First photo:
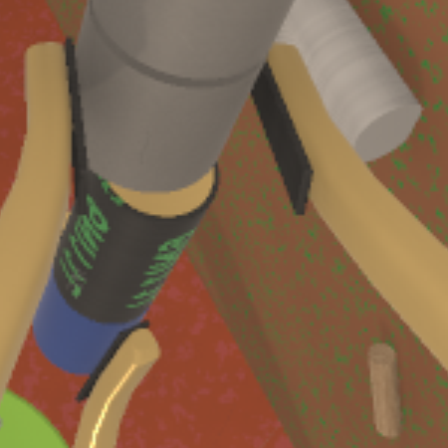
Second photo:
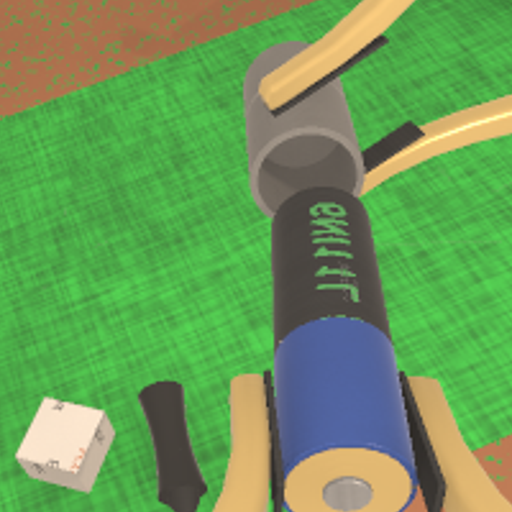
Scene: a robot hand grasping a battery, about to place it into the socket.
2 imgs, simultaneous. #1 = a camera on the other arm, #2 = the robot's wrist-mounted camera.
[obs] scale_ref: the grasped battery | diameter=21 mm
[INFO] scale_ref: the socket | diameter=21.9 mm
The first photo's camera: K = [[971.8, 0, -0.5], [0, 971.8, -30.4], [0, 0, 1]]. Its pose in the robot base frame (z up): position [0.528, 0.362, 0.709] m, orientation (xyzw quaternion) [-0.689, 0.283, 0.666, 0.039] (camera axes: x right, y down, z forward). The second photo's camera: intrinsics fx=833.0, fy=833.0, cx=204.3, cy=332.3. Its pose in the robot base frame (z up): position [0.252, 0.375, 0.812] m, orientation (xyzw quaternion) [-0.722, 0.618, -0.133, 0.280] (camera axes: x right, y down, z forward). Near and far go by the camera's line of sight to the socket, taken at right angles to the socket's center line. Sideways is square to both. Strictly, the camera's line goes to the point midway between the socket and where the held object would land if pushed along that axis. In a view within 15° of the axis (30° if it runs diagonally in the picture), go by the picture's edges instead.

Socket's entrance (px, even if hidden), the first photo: (141, 121)
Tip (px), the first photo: (157, 163)
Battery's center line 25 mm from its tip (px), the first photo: (124, 232)
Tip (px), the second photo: (320, 228)
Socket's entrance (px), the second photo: (307, 179)
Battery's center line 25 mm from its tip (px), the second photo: (327, 302)
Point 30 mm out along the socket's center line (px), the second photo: (320, 259)
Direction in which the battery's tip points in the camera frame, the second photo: [0.05, -0.65, 0.75]
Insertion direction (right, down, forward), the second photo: [0.00, -0.65, 0.76]
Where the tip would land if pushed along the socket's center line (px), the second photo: (314, 198)
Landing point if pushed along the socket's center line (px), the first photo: (174, 121)
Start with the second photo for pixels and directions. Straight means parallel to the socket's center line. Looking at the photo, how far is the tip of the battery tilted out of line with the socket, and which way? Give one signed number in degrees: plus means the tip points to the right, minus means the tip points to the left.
2°
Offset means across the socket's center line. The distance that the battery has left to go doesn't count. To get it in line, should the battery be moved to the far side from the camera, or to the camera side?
To the camera side, 5.1 mm.
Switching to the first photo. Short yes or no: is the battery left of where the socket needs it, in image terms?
No
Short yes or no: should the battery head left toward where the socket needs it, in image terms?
Yes
